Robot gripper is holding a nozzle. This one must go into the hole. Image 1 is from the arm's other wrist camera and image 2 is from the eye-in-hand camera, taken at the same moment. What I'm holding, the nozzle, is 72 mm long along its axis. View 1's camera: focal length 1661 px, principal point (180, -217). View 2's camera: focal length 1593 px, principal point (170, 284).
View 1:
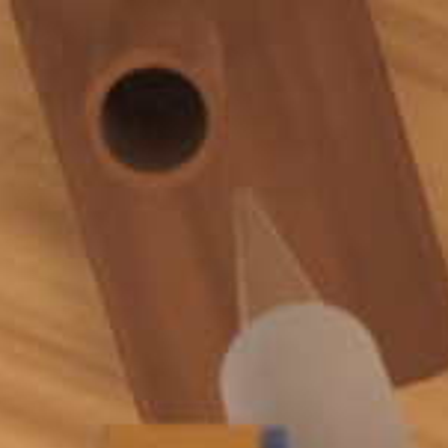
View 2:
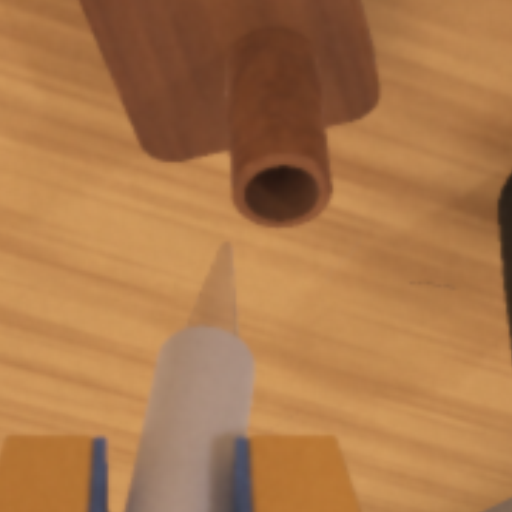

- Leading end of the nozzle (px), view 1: (243, 195)
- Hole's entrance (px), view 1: (153, 120)
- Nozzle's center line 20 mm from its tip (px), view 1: (287, 333)
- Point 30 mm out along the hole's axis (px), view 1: (144, 227)
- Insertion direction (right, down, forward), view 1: [0.00, -0.06, 1.00]
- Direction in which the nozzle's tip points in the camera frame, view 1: [-0.12, -0.26, 0.96]
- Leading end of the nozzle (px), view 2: (226, 246)
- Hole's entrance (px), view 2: (281, 193)
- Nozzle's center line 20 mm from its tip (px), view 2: (210, 340)
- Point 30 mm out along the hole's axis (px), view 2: (295, 365)
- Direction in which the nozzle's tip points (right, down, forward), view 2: [0.12, -0.56, 0.82]
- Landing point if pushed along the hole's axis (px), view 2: (223, 177)
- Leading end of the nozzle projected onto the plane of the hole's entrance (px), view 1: (238, 152)

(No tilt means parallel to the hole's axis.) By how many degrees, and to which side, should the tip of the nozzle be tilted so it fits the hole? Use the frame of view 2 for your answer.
6° to the left

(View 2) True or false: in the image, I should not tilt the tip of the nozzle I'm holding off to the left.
False

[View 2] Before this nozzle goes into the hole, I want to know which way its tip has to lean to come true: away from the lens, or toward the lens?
Toward the lens

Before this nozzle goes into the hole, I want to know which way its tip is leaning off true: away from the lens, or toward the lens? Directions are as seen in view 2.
Away from the lens

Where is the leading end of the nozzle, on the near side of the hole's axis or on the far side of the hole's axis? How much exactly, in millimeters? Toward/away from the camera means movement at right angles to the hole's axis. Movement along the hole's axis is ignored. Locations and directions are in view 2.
Near side, 3.6 mm

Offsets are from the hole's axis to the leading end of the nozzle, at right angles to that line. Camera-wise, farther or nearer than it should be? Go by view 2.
Nearer
